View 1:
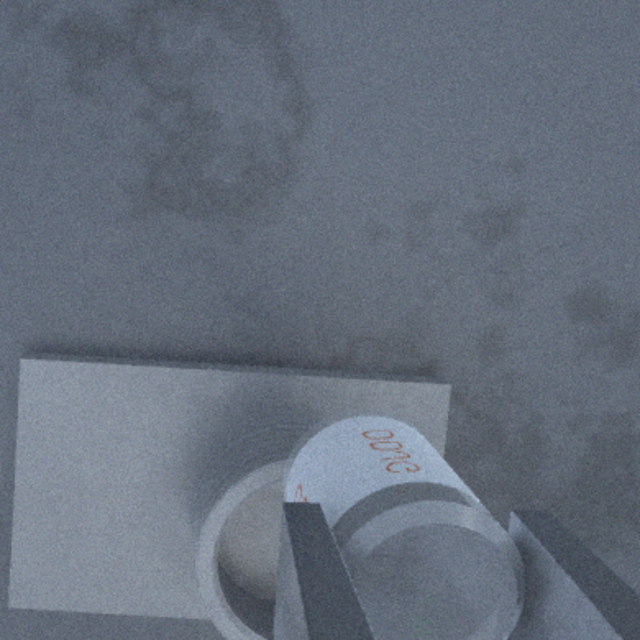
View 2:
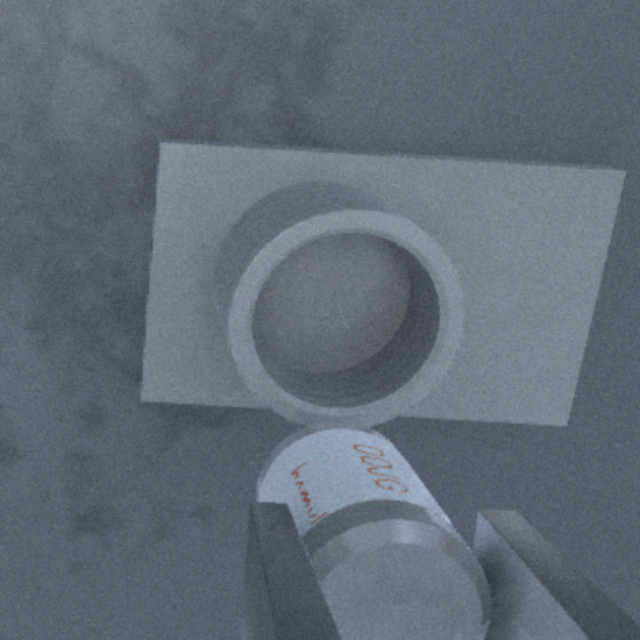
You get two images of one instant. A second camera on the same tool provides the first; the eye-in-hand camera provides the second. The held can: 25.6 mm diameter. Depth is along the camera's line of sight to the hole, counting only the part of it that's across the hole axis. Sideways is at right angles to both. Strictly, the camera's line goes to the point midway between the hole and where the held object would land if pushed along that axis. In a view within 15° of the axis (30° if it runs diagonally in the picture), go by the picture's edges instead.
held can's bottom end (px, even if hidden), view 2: (330, 487)

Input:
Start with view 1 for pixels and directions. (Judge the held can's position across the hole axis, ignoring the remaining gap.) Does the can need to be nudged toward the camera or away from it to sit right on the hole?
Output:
Away from it

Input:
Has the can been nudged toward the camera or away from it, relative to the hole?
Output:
Toward it
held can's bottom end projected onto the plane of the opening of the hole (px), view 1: (336, 445)
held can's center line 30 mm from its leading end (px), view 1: (418, 579)
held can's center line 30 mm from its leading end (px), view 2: (383, 596)
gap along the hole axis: 15.0 mm
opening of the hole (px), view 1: (306, 566)
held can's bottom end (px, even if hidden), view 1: (356, 476)
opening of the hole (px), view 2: (347, 325)
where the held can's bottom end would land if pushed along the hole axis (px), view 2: (310, 443)

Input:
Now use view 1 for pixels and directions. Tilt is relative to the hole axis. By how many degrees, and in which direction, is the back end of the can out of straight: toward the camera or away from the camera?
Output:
5°, away from the camera

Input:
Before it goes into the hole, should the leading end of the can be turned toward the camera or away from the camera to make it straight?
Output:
away
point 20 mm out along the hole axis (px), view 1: (330, 625)
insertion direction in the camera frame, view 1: [0.00, -0.09, 1.00]
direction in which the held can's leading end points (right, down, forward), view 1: [-0.02, -0.18, 0.98]

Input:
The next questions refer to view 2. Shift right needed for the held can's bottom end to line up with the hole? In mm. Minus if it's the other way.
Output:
16.2

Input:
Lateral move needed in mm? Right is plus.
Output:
16.2 mm
